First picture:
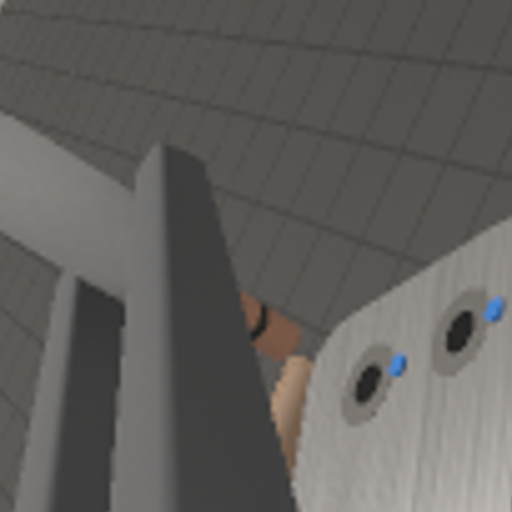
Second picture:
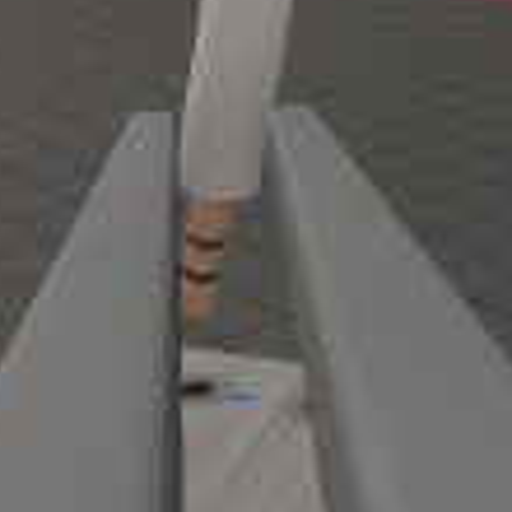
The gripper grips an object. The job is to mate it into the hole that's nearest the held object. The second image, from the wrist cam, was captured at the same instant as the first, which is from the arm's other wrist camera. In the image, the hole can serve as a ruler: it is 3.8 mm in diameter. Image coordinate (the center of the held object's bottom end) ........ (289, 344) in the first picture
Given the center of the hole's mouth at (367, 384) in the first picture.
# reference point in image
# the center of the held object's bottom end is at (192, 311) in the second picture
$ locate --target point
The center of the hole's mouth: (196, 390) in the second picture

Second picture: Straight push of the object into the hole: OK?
Not yet. Tilt the object's rear end 10.9° left and 6.5° away from the camera, pivoting on its tip. Shift the object 0.7 mm toward the camera. Then slide it straight in.
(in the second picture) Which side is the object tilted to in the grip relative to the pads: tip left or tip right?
Left
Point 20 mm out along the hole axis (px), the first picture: (169, 295)
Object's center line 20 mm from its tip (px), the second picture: (226, 122)
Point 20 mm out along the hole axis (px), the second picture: (188, 197)
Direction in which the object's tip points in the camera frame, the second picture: [-0.15, 0.93, 0.32]
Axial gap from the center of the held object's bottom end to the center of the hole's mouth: 8.1 mm
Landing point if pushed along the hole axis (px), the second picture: (196, 386)
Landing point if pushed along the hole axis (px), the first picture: (366, 378)
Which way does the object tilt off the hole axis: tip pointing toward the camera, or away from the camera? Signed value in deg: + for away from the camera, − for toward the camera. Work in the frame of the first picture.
11.5
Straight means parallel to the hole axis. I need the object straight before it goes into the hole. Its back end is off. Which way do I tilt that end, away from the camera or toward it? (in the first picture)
Away from the camera.
